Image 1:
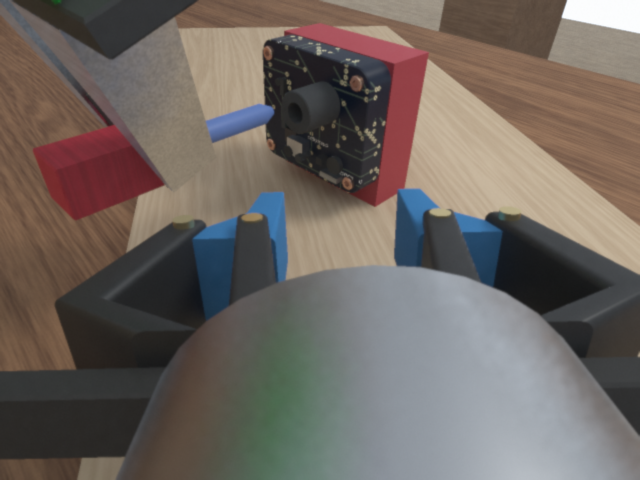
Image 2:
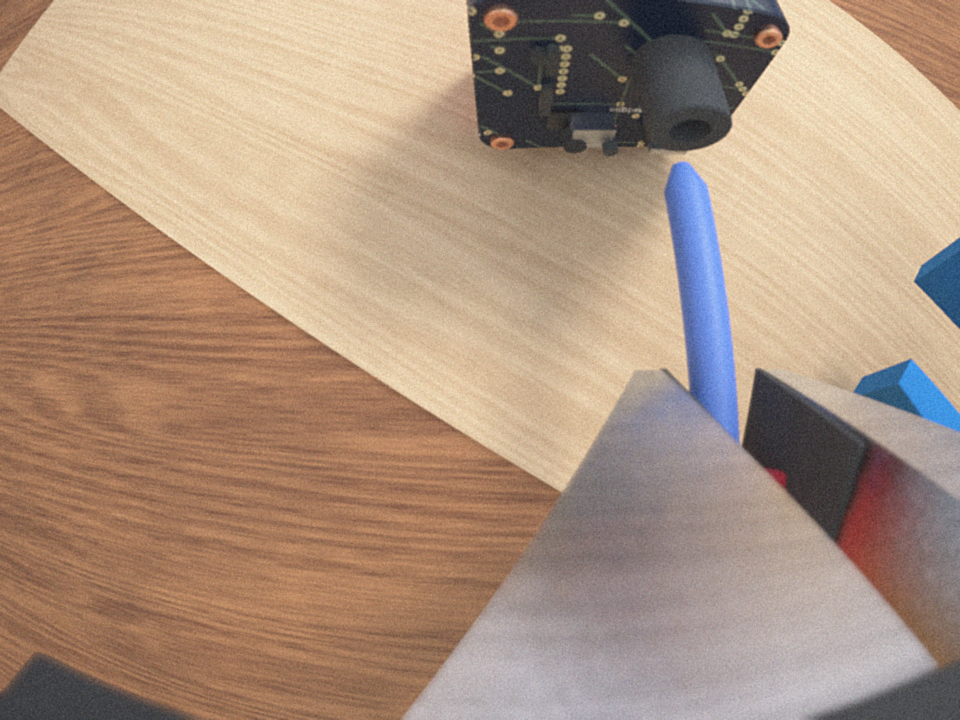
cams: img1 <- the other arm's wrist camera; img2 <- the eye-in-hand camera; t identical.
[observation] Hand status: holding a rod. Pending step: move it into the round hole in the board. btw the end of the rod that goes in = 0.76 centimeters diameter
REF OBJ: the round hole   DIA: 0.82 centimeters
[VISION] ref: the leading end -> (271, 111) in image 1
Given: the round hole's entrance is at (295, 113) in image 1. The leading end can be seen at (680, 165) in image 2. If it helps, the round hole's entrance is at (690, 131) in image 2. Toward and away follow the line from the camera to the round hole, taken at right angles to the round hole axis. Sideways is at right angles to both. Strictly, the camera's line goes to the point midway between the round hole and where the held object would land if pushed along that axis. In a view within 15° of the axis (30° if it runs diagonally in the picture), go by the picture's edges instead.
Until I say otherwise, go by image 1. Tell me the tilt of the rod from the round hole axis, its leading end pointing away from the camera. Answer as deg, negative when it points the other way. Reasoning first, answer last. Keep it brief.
If it were straight, the rod would be seen about 53° from end-on
It's seen about 53° from end-on
Its tail end leans 53 - 53 = 0°
Answer: 0
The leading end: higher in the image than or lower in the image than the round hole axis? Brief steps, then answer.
Leading end at (271, 111), round hole at (295, 113)
Gap along the axis ≈ 8.3 mm
Pushed straight in, it lands at (287, 105)
Its miss has a component of 9.9 px toward the top of the picture
Scale that way ≈ 2.74 px/mm
Offset = 9.9 / 2.74 = 3.6 mm
Answer: higher
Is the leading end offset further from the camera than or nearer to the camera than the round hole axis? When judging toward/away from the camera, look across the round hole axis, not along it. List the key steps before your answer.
Image 1: leading end at (271, 111), round hole at (295, 113)
Image 2: leading end at (680, 165), round hole at (690, 131)
Let g be the gap along the axis, d the offset away from image 1's camera, and s the offset downward in image 1
s ≈ -3.6 mm
In image 1 it looks 8.2 mm out along the axis: 0.77 g + 0.64 d + 0.01 s = 8.2
In image 2 it looks -3.0 mm across the axis (right is positive): -1.0 d + 0.04 s = -3.0
Solving: g = 8.3 mm, d = 2.9 mm
Answer: further
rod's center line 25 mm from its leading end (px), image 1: (215, 130)
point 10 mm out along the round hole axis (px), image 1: (275, 120)
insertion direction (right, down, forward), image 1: [0.70, -0.43, 0.58]
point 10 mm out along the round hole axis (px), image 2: (701, 180)
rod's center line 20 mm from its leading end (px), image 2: (701, 279)
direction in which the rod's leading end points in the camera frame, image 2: [-0.05, -0.99, 0.10]
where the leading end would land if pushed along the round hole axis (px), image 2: (671, 125)
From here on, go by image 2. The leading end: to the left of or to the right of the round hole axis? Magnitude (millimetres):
3.1 mm left
